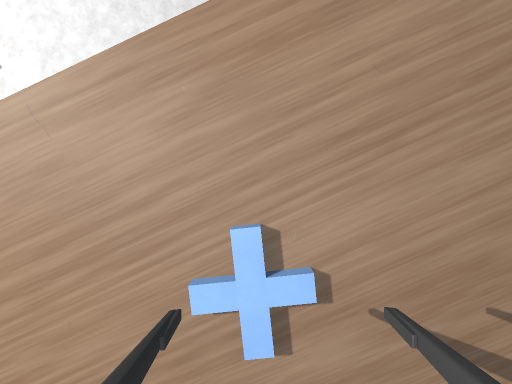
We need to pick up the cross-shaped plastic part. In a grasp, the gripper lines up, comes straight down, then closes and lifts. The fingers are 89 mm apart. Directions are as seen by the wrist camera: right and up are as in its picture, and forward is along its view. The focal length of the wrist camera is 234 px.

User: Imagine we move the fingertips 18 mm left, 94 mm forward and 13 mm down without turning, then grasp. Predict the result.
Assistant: A finger hits the cross-shaped plastic part on the way in.

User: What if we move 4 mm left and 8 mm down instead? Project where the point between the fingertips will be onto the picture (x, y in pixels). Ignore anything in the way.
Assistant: (274, 330)
